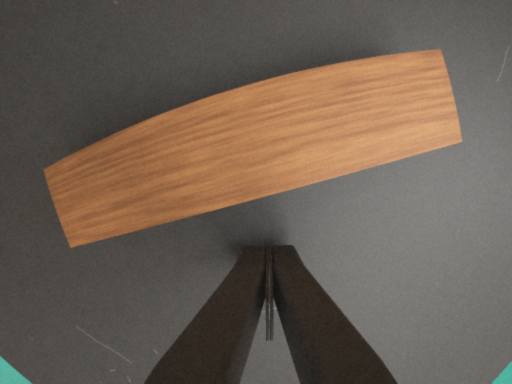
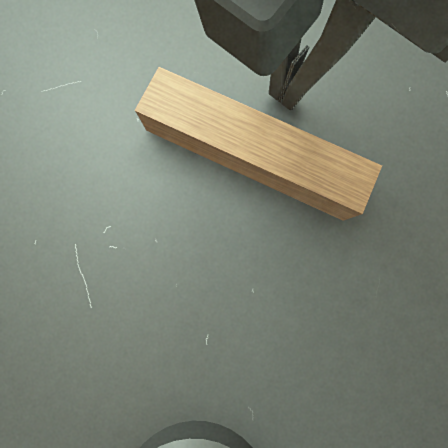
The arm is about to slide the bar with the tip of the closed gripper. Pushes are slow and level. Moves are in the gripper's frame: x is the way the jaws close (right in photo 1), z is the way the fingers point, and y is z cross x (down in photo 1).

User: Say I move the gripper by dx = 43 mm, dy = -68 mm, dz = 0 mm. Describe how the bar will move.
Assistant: It slides, and turns counterclockwise by about 20° (seen from above).
